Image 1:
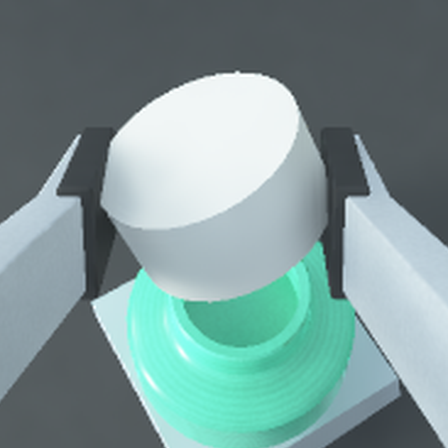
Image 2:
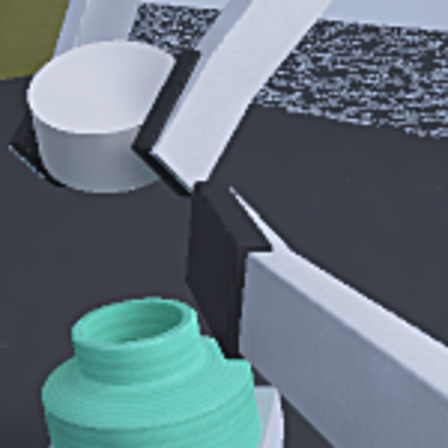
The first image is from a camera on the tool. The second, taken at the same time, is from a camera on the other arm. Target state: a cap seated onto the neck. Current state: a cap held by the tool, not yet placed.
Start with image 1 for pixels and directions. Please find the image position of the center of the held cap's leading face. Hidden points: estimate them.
[235, 218]
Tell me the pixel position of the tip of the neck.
[240, 289]
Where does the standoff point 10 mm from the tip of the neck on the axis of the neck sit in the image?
[240, 271]
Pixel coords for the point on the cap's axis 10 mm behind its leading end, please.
[214, 179]
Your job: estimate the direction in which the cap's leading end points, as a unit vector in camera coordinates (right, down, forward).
[0.36, 0.74, 0.57]
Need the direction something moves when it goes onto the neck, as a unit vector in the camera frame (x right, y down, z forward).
[0.00, 0.55, 0.83]
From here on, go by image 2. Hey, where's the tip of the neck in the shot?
[132, 321]
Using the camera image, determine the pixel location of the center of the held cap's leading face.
[114, 143]
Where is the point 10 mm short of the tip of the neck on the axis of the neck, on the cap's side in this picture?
[124, 284]
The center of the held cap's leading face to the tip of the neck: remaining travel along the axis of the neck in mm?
45.2 mm
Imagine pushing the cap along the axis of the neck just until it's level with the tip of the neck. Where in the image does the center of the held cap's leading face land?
[147, 314]
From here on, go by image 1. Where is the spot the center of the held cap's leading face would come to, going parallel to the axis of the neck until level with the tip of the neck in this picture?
[237, 311]
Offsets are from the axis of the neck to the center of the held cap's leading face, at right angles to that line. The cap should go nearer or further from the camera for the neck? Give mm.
Further, 5.0 mm.
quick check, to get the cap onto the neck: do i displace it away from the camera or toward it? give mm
away from the camera, 5.0 mm
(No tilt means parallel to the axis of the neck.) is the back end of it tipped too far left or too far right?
left
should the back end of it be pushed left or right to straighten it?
right
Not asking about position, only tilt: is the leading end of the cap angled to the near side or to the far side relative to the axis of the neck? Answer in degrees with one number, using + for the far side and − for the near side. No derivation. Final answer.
-19.3
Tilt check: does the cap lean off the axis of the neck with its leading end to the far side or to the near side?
near side
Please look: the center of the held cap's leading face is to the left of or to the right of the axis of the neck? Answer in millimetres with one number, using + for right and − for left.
-0.7
